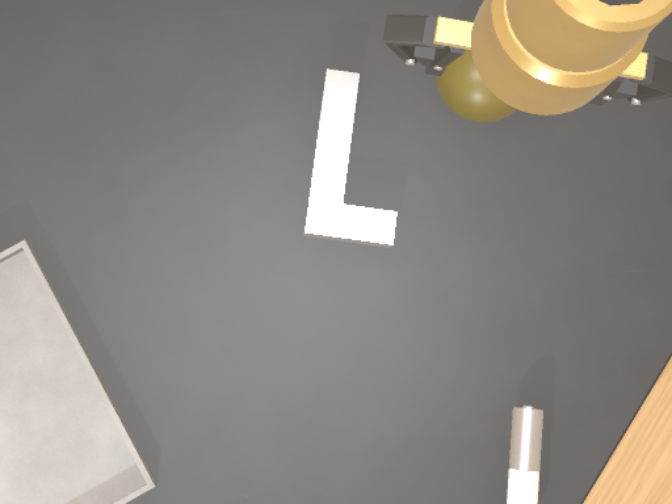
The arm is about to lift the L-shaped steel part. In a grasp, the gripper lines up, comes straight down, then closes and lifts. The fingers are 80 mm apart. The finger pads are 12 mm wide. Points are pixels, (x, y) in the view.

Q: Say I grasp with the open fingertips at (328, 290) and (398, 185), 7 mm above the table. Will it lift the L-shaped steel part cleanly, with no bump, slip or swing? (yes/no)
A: no
